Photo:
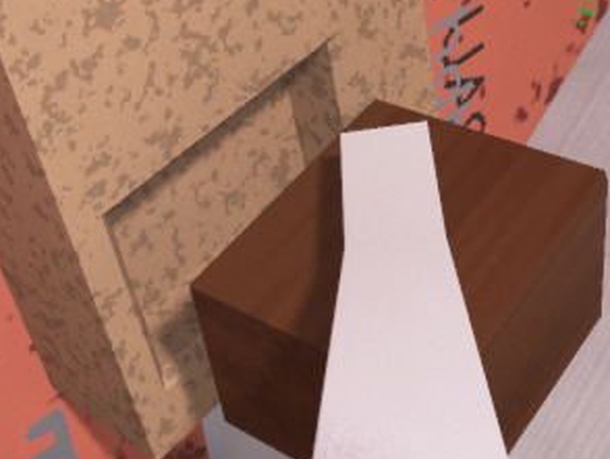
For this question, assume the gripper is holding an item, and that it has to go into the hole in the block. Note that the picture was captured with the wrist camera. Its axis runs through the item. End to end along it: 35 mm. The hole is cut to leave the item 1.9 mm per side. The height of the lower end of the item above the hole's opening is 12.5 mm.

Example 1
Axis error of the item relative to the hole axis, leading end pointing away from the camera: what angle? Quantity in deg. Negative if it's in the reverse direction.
-6

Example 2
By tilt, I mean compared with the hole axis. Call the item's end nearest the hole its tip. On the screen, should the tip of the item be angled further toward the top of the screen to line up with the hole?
Yes

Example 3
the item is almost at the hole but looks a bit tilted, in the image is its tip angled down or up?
its tip is angled down.

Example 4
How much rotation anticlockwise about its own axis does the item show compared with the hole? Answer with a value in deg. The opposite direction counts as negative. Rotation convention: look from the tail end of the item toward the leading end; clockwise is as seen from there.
0

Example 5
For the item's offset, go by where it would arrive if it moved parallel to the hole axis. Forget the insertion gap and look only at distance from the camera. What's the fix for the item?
Move it away from the camera.

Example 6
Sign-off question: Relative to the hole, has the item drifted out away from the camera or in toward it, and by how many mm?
In toward the camera, 3.2 mm

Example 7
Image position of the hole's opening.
x=255, y=207

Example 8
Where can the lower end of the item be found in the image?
x=297, y=254

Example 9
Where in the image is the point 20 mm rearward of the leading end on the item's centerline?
x=425, y=308

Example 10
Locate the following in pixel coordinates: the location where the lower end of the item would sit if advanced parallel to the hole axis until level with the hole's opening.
x=232, y=223

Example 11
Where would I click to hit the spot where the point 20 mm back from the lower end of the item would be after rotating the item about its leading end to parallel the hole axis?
x=416, y=310

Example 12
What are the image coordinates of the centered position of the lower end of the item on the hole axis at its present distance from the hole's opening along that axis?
x=320, y=236
